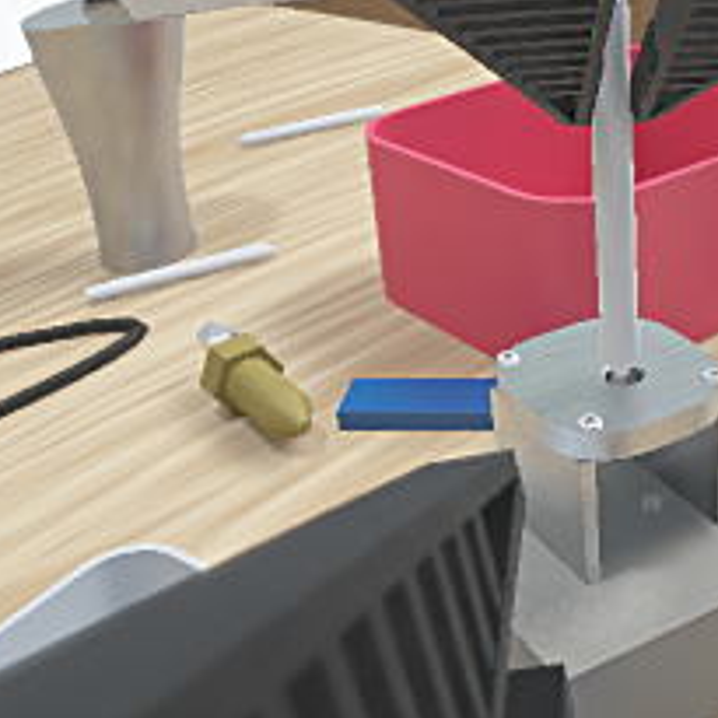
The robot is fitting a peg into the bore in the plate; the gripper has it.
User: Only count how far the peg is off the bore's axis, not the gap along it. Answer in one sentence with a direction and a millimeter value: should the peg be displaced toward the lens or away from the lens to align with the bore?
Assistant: It should be displaced 2 mm away from the lens.

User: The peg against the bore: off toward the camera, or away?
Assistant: toward the camera

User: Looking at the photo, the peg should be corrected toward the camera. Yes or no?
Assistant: No

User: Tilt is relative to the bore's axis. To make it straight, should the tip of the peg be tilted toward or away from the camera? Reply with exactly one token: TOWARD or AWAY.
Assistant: AWAY

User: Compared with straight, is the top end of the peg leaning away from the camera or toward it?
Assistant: Away
